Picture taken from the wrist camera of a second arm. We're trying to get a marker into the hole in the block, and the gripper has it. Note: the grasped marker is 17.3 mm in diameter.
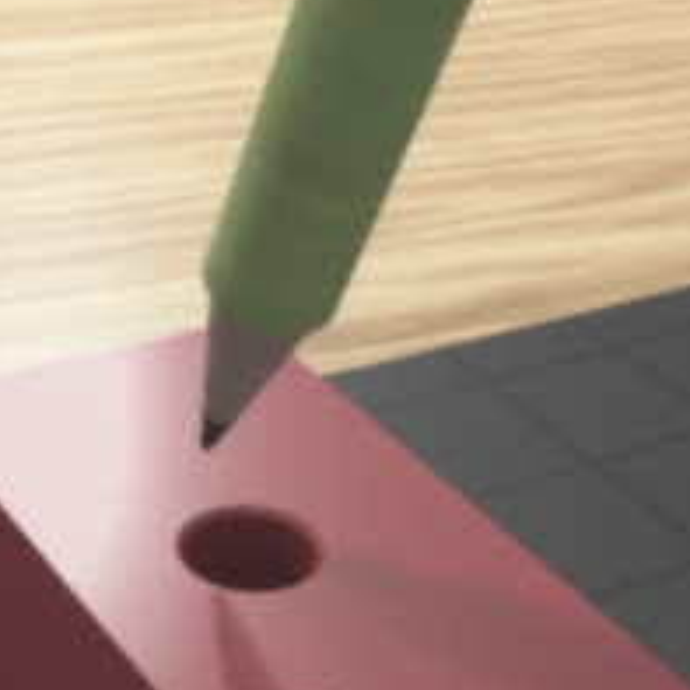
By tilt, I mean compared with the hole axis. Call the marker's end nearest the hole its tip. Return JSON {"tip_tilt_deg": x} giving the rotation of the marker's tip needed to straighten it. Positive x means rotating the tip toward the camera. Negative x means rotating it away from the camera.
{"tip_tilt_deg": 14.6}
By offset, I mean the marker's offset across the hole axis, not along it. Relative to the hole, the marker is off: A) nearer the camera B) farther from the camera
B
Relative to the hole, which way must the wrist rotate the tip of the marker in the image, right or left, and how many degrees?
Right, 13.0 degrees
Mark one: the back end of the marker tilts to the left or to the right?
right
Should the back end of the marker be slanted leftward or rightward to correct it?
It should be slanted leftward.
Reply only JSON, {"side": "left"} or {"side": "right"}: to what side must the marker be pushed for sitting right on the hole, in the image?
{"side": "right"}
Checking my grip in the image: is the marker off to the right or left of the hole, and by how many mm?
Left, 6.8 mm
